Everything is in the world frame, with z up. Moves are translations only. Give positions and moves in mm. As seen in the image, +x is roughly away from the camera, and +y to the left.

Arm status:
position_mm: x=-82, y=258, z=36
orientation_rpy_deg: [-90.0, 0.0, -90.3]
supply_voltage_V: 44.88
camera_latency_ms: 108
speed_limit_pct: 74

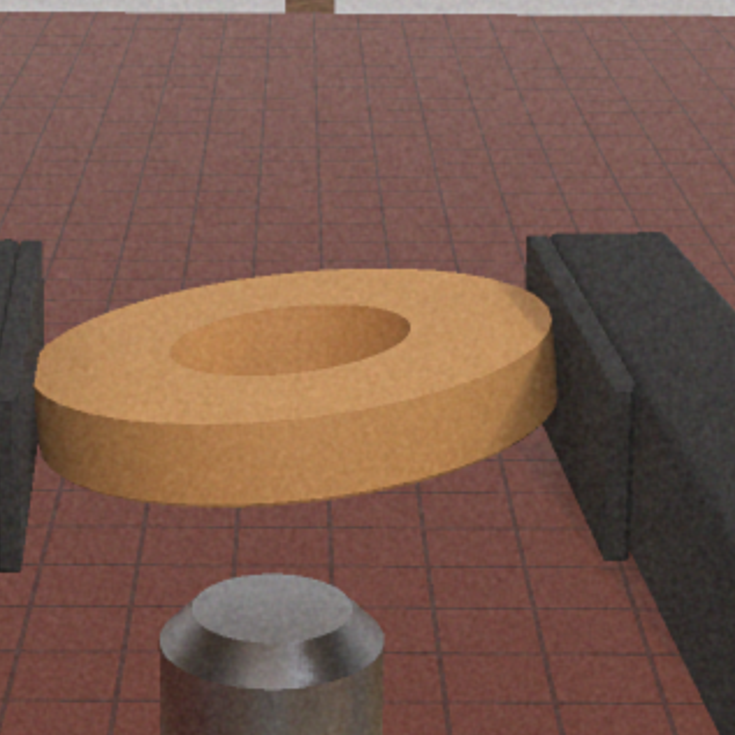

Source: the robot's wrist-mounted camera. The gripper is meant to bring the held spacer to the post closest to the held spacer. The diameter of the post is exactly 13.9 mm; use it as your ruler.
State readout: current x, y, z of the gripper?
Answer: x=-82, y=258, z=36
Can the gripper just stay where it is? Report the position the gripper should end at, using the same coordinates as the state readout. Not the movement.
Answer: x=-82, y=258, z=36
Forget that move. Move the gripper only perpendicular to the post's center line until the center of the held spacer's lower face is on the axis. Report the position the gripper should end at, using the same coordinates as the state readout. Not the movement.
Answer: x=-83, y=260, z=36
